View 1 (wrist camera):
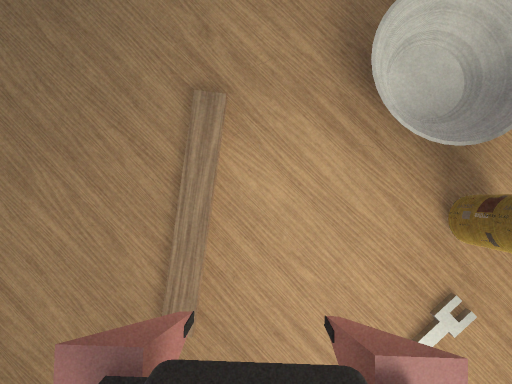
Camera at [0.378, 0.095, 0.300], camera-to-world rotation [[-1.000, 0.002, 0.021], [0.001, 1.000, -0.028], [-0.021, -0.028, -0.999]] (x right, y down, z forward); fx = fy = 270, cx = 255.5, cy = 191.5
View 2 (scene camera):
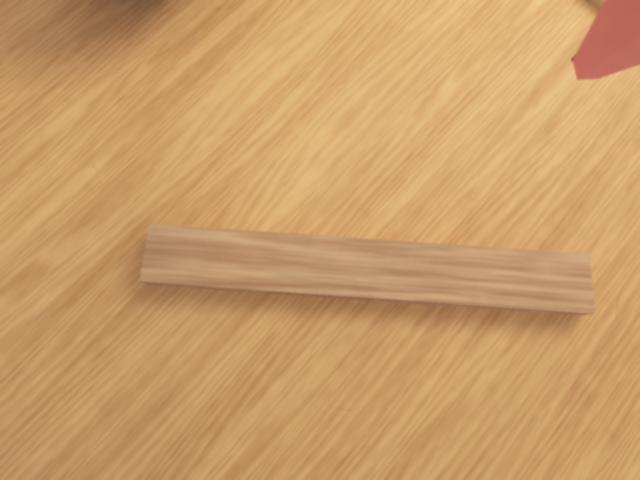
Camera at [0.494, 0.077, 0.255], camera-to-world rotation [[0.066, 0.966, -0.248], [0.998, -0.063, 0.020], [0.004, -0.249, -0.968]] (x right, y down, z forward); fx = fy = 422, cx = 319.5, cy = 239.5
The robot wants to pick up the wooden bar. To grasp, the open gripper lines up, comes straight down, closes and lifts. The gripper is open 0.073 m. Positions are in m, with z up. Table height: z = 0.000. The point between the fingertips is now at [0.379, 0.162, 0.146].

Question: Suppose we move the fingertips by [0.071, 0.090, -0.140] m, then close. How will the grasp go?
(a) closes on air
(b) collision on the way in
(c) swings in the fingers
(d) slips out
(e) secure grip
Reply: a
